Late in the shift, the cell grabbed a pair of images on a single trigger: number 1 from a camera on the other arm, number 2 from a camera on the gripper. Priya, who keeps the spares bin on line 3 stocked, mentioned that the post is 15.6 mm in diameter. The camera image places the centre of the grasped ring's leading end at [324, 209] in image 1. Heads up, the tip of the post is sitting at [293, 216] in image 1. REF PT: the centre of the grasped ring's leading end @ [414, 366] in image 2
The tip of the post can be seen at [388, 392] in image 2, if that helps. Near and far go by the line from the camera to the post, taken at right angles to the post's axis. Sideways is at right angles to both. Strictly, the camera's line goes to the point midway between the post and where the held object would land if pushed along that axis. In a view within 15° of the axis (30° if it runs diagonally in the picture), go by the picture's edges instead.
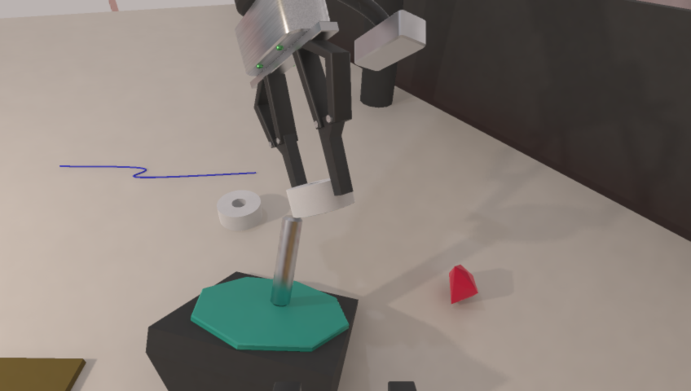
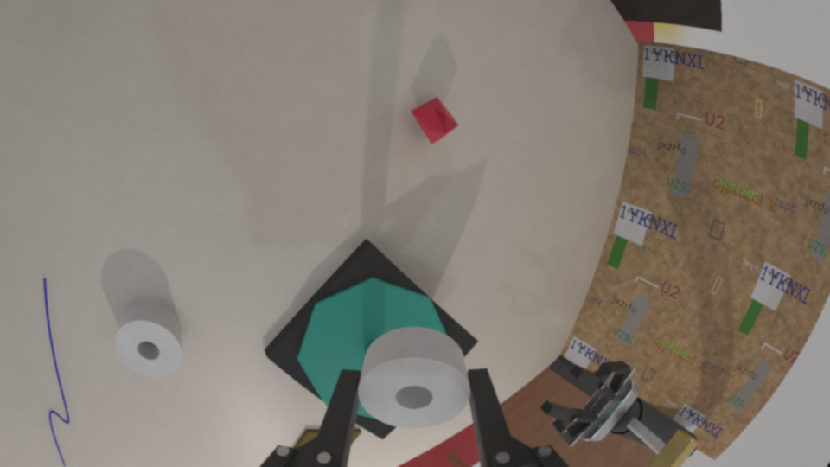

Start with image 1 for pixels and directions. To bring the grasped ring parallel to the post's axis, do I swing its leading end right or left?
left

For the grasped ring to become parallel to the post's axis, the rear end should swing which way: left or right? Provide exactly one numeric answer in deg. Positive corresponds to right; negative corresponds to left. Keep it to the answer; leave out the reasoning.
23
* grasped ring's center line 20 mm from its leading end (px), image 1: [317, 183]
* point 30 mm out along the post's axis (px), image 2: [399, 423]
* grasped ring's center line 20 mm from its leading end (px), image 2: [414, 396]
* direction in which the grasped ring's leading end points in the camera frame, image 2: [0.02, -0.29, 0.96]
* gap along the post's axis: 10 mm
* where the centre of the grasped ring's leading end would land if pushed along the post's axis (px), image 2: [410, 358]
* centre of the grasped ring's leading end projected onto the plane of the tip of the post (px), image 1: [322, 221]
